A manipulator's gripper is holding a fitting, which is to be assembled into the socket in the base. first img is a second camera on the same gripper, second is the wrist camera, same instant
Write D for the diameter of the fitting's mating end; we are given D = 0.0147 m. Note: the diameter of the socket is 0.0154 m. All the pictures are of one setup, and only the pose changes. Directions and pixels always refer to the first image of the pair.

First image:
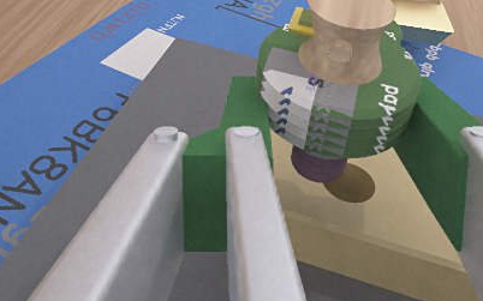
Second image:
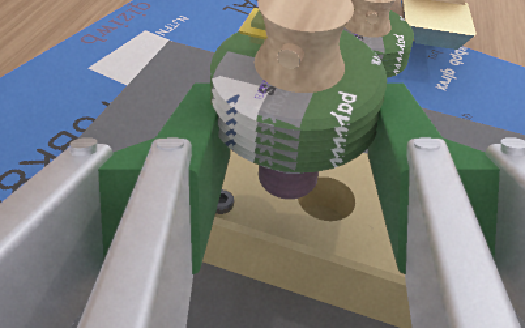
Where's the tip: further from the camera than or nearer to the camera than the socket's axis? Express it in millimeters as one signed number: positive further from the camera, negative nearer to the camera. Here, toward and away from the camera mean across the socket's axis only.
-8
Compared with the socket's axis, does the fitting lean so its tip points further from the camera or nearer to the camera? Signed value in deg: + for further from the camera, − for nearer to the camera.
3
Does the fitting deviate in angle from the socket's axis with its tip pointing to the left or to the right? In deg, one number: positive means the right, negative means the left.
1
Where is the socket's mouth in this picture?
x=348, y=181
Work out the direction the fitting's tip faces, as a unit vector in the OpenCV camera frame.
[-0.08, 0.85, 0.53]

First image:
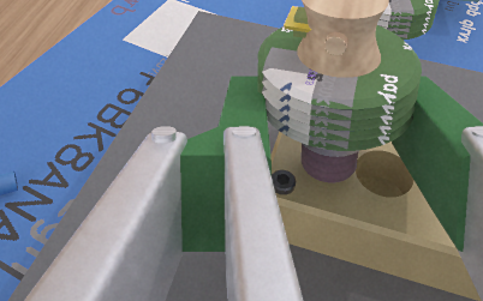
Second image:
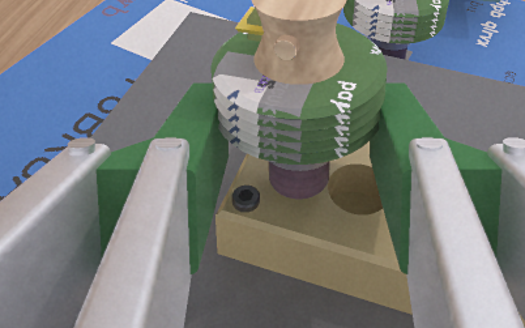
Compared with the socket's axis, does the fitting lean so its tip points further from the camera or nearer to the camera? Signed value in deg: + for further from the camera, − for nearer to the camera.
-5
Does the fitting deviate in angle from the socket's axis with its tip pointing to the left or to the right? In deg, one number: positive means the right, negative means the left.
4
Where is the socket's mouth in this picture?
x=384, y=172
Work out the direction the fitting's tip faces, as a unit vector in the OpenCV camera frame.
[0.00, 0.88, 0.48]

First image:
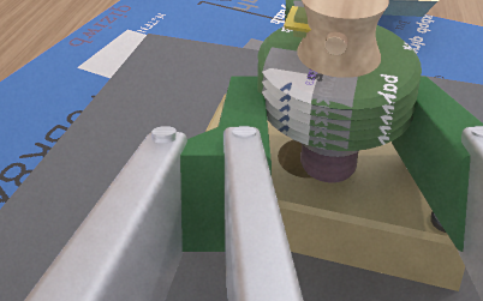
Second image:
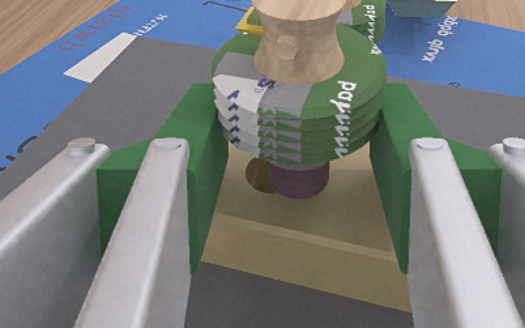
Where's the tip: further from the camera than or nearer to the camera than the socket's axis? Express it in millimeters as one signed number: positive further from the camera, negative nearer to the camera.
-1
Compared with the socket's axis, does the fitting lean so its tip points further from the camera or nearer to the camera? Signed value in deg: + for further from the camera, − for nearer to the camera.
0
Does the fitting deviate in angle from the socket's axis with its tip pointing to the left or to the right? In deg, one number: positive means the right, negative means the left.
0
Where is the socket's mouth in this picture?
x=306, y=157
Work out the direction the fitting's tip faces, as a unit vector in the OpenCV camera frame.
[0.00, 0.88, 0.48]

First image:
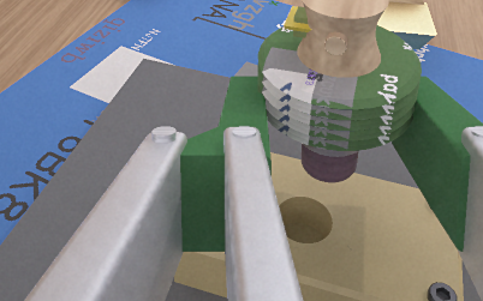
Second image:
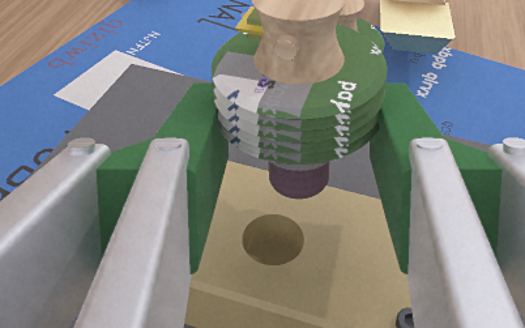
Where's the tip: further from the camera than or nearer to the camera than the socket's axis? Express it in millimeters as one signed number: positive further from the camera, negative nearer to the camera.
8
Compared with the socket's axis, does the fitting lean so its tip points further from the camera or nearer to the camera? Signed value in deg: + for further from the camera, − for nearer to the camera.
-1
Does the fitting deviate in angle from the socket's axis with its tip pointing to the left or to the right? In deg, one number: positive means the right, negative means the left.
3
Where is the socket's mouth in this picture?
x=303, y=219
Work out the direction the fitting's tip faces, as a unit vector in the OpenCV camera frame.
[0.00, 0.88, 0.48]

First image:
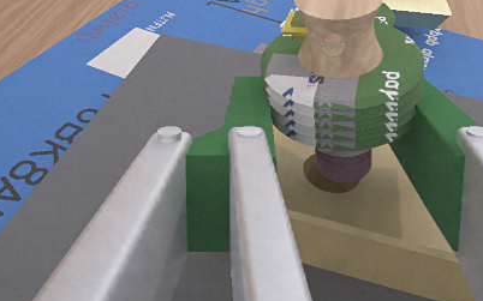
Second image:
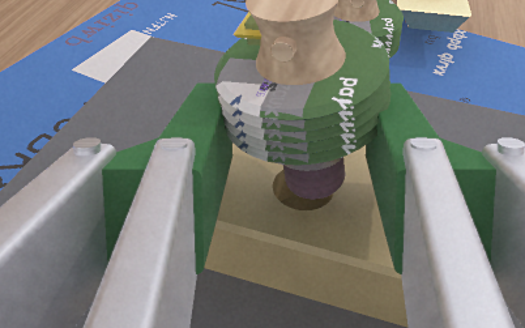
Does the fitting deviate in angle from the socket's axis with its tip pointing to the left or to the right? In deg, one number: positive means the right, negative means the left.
9
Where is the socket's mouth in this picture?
x=331, y=171
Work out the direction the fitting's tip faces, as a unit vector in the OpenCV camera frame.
[0.11, 0.87, 0.47]
